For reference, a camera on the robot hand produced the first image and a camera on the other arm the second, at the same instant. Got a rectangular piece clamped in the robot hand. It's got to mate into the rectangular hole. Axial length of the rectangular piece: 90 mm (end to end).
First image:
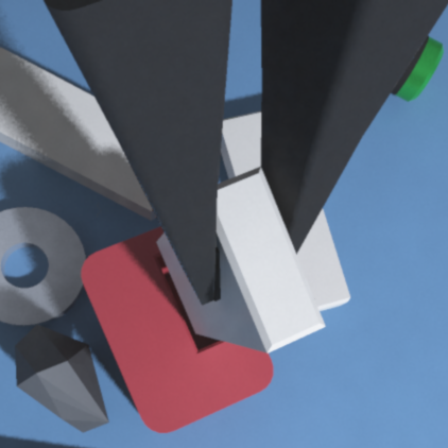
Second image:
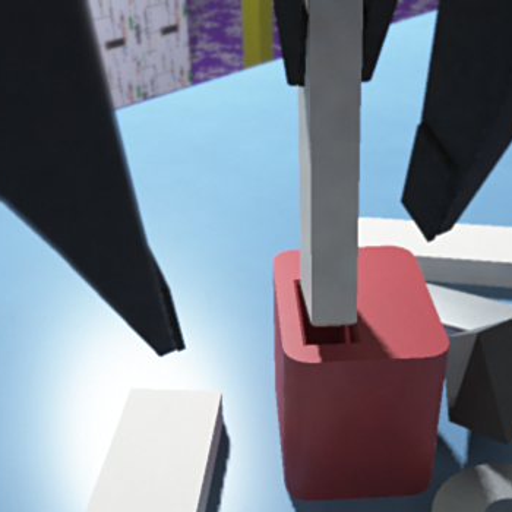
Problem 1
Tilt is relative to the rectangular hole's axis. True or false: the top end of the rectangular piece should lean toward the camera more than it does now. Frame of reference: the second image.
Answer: True
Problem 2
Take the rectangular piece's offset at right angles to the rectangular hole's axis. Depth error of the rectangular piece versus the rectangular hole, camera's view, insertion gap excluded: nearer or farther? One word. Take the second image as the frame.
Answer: nearer
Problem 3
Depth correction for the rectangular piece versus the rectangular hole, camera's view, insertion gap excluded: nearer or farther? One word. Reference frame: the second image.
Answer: farther
